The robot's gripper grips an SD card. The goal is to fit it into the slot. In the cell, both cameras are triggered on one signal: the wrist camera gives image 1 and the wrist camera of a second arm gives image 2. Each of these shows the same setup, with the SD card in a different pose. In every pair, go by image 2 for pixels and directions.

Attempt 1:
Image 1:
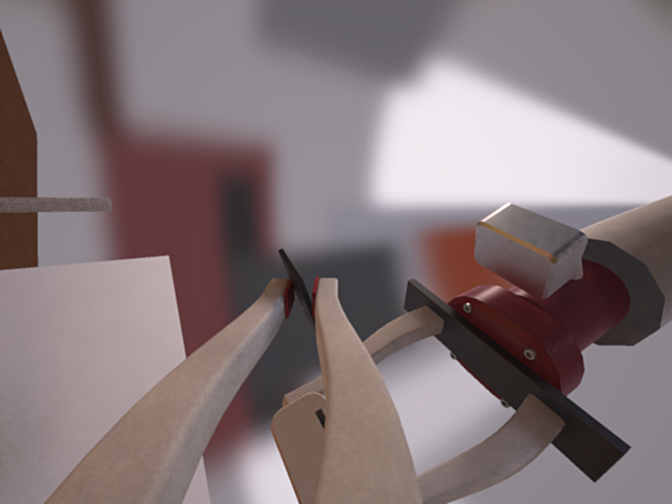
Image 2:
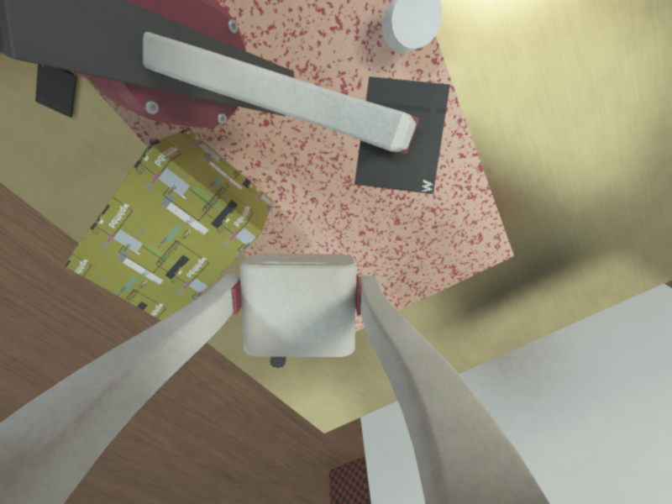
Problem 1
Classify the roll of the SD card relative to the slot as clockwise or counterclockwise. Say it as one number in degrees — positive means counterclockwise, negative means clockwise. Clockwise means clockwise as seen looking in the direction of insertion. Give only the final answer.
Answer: -5
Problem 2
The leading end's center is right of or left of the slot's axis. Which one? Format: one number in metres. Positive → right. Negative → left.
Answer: 0.032
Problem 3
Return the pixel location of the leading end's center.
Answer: (393, 189)
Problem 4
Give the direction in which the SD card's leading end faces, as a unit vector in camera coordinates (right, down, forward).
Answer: [-0.13, 0.99, 0.07]

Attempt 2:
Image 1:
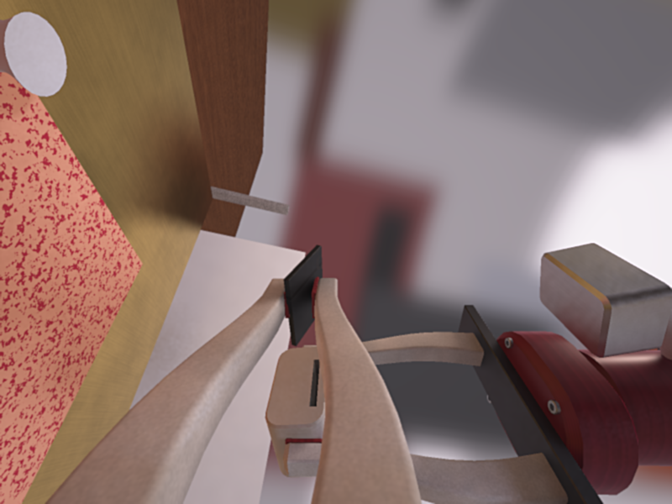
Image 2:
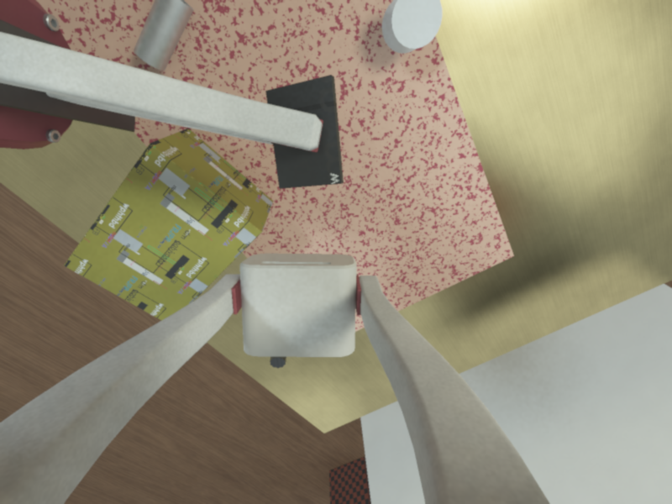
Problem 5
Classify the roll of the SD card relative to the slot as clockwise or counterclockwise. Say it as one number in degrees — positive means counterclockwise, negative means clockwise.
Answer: -24
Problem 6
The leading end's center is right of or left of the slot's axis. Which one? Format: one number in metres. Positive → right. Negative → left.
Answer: 0.005
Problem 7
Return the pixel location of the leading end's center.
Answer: (310, 186)
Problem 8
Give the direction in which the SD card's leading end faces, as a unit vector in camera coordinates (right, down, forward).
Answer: [0.10, 0.96, 0.25]
